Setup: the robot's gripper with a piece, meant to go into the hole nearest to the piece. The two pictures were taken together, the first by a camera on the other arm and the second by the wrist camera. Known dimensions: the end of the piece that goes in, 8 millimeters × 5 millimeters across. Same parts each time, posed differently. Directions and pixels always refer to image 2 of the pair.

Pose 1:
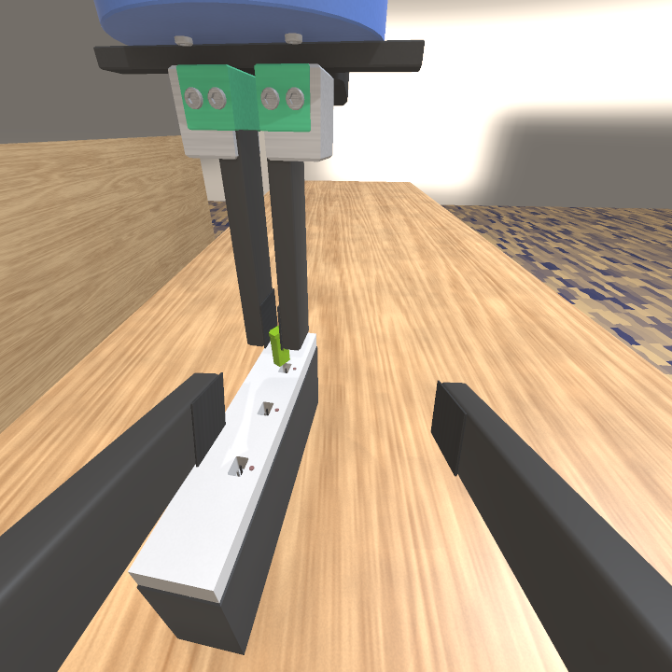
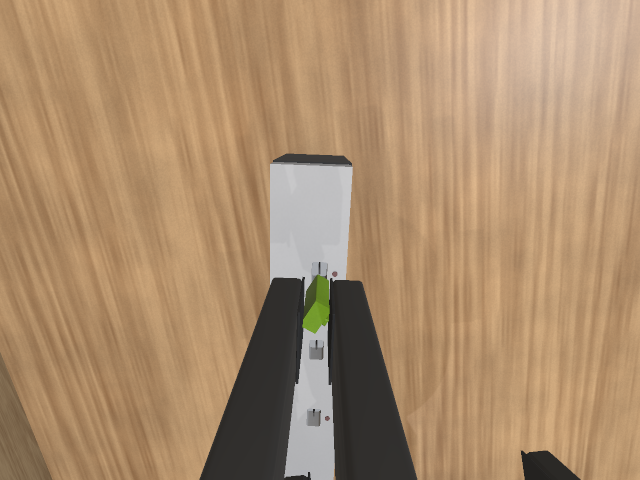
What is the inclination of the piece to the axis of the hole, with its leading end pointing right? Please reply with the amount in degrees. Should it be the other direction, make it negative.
0.9

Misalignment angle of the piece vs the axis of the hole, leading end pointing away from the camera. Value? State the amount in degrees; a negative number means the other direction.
-2.7
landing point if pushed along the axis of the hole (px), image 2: (317, 279)
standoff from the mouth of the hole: 6 mm

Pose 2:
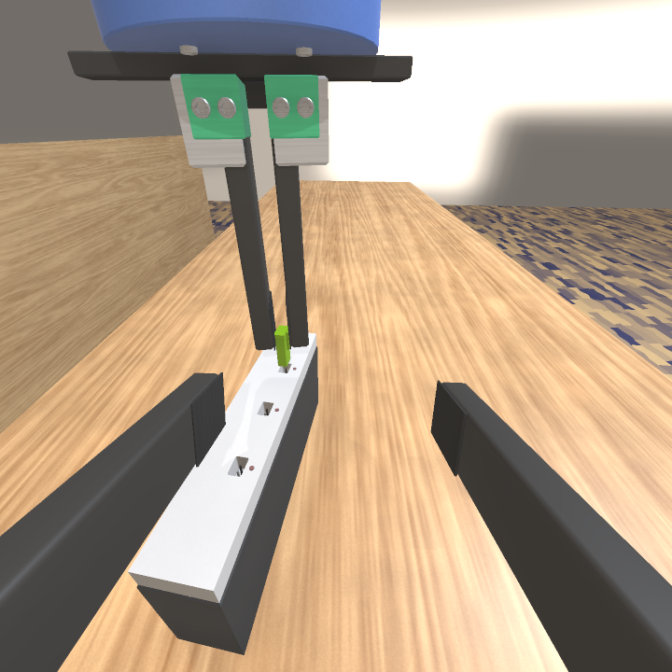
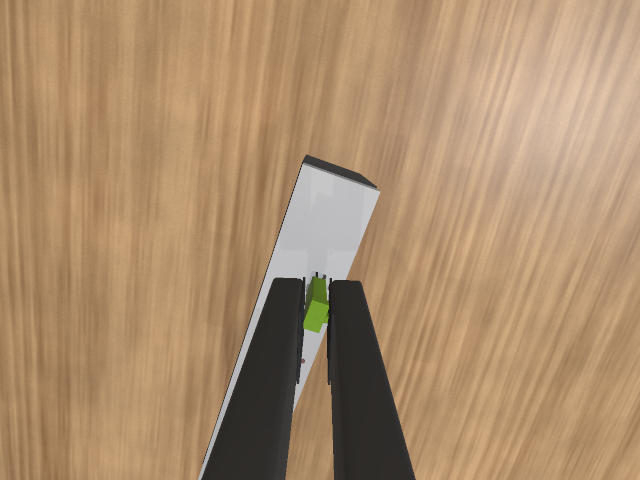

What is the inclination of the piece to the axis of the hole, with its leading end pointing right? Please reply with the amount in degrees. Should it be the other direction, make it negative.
0.3

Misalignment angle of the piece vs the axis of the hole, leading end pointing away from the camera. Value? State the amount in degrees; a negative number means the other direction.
-0.4
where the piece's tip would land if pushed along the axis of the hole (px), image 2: (315, 283)
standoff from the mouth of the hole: 4 mm

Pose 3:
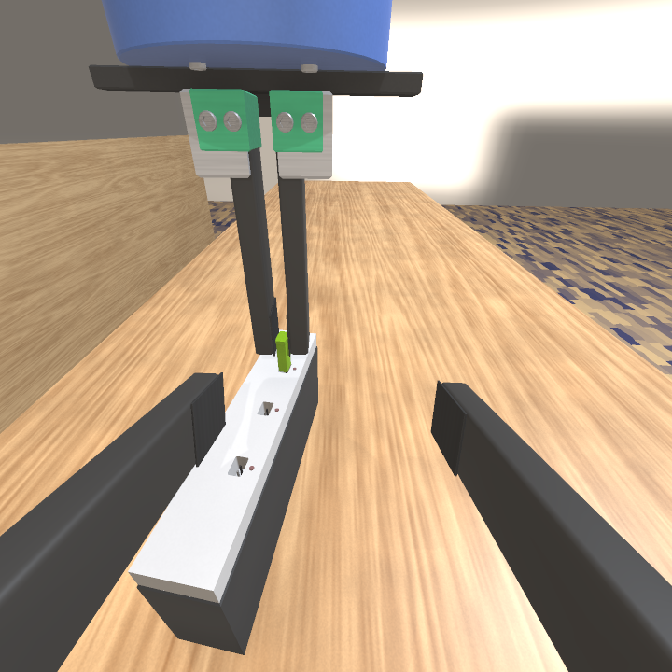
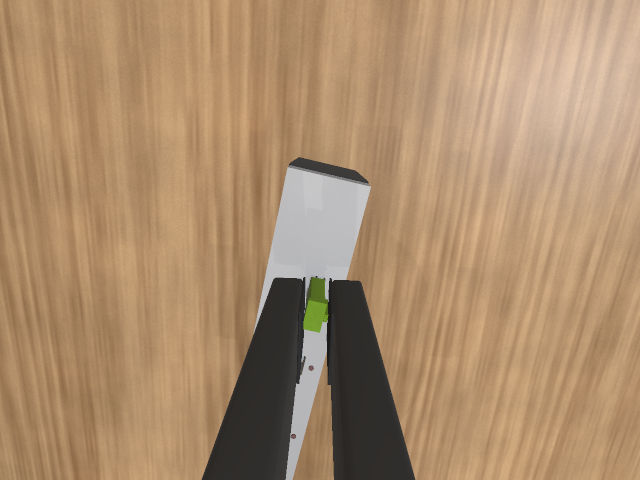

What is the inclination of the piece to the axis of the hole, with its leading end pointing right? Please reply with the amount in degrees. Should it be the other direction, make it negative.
-0.1

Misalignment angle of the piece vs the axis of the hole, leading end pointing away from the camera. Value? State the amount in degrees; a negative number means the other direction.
-0.1
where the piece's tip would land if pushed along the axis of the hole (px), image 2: (315, 288)
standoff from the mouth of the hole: 0 mm

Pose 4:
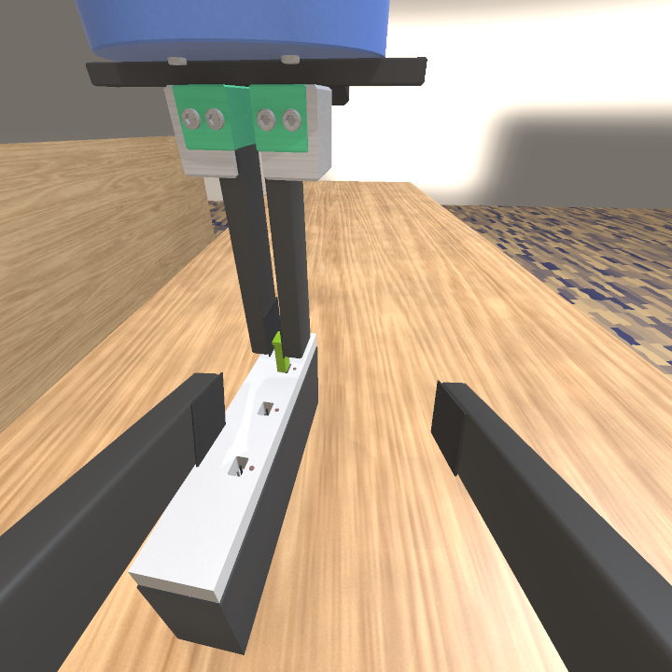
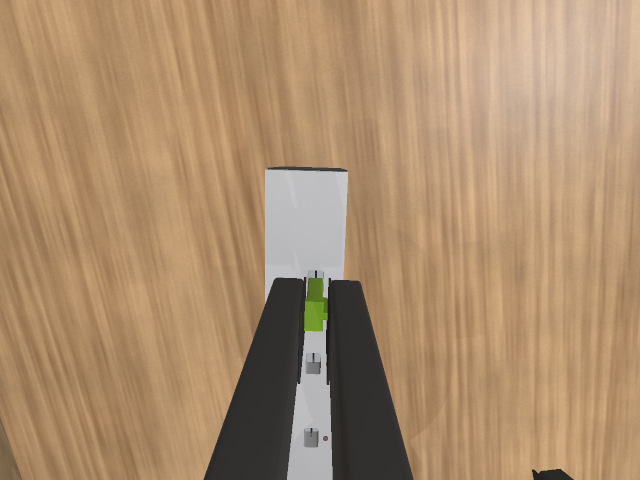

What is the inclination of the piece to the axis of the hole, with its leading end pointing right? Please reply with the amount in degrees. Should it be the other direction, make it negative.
0.0

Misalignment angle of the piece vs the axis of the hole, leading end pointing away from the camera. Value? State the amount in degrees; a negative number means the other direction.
-3.3
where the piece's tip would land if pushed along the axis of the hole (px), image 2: (315, 286)
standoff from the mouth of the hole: 2 mm

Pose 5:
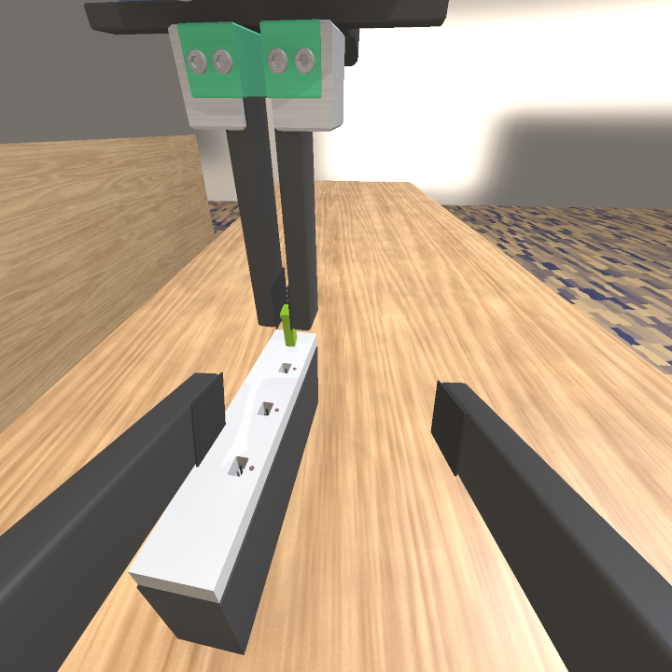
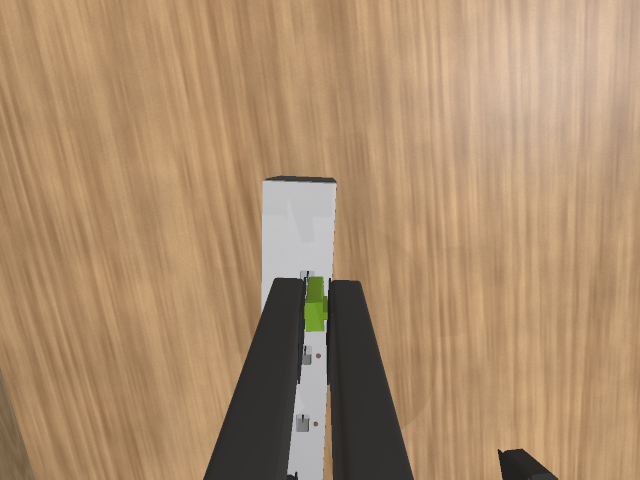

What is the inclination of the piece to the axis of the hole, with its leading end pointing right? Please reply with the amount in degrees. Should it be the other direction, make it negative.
0.9

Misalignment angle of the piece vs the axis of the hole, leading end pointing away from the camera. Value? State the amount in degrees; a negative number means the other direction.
-6.2
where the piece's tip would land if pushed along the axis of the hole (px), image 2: (317, 273)
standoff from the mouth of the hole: 16 mm
